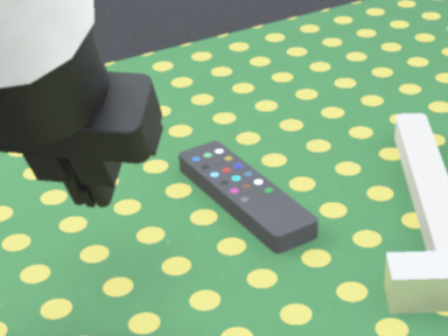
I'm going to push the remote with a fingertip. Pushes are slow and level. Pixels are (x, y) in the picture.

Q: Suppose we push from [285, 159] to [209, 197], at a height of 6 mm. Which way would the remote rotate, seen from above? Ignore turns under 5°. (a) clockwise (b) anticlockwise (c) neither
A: b
